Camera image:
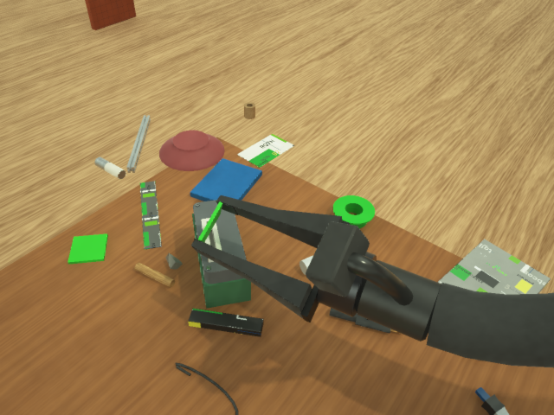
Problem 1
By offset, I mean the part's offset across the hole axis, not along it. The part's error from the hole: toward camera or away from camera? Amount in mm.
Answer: Toward camera, 4.1 mm.
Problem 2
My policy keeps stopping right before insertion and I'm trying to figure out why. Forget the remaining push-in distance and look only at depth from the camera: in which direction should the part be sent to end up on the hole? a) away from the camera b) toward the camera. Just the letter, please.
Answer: a
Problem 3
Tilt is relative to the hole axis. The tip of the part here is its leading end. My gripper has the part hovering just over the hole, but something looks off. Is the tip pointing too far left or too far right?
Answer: Too far left.
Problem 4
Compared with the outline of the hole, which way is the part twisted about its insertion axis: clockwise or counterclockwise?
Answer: It's twisted clockwise.
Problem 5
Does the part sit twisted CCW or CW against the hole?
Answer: It sits twisted 37° CW.
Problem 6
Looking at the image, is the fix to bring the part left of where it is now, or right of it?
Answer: The fix is to bring it right.
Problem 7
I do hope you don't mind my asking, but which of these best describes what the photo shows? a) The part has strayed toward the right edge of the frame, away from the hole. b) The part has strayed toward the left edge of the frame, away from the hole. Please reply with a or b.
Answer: b
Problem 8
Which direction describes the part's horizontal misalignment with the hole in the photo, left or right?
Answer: Left
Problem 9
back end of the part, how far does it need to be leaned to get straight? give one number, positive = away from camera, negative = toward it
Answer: +32°
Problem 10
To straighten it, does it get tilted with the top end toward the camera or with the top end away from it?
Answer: Top away
